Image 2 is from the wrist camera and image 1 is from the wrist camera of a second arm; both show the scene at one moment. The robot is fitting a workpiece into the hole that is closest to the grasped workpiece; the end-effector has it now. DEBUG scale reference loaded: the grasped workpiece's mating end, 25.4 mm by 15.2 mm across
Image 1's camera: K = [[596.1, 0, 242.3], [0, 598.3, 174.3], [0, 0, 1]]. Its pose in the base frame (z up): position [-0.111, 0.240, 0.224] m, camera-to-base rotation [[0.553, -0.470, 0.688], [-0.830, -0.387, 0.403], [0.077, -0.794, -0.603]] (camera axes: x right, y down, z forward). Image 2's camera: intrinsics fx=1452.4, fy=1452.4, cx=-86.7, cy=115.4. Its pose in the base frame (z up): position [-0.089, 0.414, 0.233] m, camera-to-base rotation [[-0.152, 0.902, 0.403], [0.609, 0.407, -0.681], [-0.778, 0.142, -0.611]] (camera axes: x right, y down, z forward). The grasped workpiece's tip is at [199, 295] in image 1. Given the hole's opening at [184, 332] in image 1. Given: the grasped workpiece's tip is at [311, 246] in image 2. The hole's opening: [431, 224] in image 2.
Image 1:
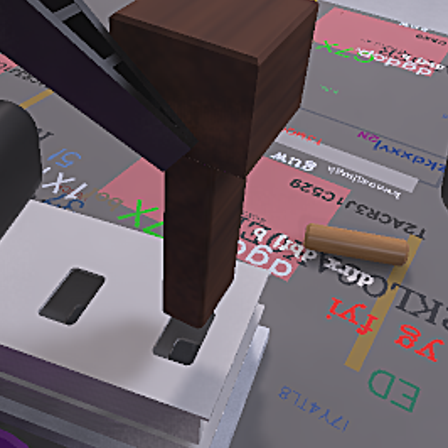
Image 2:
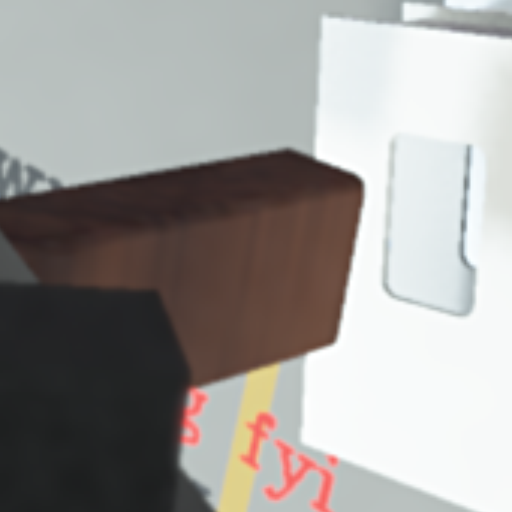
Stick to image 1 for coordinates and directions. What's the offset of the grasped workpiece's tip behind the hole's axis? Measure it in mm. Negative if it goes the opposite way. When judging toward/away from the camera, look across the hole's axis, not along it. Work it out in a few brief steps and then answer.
Image 1: tip at [199, 295], hole at [184, 332]
Image 2: tip at [311, 246], hole at [431, 224]
Let g be the gap along the axis, d the offset away from image 1's camera, and s the offset to the right in image 1
s ≈ 4.5 mm
In image 1 it looks 12.0 mm out along the axis: 0.61 g + 0.79 d - 0.01 s = 12.0
In image 2 it looks -2.3 mm across the axis (down is positive): 0.99 d - 0.14 s = -2.3
Solving: g = 21.9 mm, d = -1.7 mm
=> -1.7

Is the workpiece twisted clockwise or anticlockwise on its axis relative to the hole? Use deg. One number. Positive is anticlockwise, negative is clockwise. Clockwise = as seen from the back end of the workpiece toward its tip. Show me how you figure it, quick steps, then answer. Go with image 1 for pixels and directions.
Across its tip, its midline runs from [181, 287] to [216, 303]
Matched to the hole, that would run from [180, 289] to [217, 301]
So it's rolled about 7° clockwise
=> -7

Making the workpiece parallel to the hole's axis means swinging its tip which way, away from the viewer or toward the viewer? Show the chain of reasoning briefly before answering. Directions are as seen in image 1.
Tip at [199, 295]
50 mm back along its center line: [207, 182]
If it were straight, that would be at [204, 177]
The difference has a component of 5.1 px toward the viewer
At about 2.16 px/mm, that's 5.1 / 2.16 = 2.4 mm
Its back end leans asin(2.4 / 50) = 3° that way, so its tip points away from the viewer
=> Toward

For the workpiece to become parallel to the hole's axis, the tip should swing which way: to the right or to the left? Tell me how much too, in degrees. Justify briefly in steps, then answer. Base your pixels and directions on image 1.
Tip at [199, 295]
50 mm back along its center line: [207, 182]
If it were straight, that would be at [204, 177]
The difference has a component of 2.7 px to the right
At about 3.52 px/mm, that's 2.7 / 3.52 = 0.8 mm
Its back end leans asin(0.8 / 50) = 1° that way, so its tip points to the left
=> Right, 1 deg
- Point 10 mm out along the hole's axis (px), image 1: [185, 313]
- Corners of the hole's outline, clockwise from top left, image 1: [179, 300], [217, 312], [191, 367], [149, 353]
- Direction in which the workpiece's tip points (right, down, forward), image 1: [-0.09, 0.76, 0.64]
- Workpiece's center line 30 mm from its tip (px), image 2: [160, 282]
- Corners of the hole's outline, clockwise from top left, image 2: [389, 129], [486, 147], [474, 322], [379, 295]
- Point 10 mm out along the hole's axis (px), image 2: [391, 237]
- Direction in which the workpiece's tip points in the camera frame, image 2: [0.80, -0.10, 0.60]
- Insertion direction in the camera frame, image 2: [0.78, -0.14, 0.61]
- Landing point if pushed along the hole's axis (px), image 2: [401, 217]
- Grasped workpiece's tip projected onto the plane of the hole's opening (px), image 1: [197, 336]

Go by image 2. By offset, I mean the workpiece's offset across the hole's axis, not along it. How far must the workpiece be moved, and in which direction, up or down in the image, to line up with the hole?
2.3 mm down
